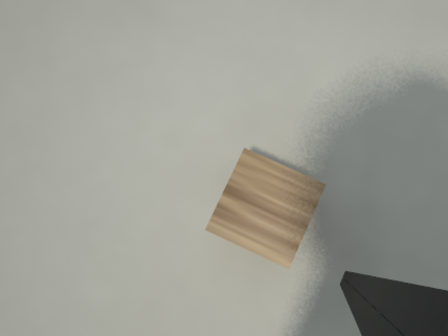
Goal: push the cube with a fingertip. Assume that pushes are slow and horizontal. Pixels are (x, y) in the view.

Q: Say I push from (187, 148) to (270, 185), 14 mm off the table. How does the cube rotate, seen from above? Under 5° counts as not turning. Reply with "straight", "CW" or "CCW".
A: CW
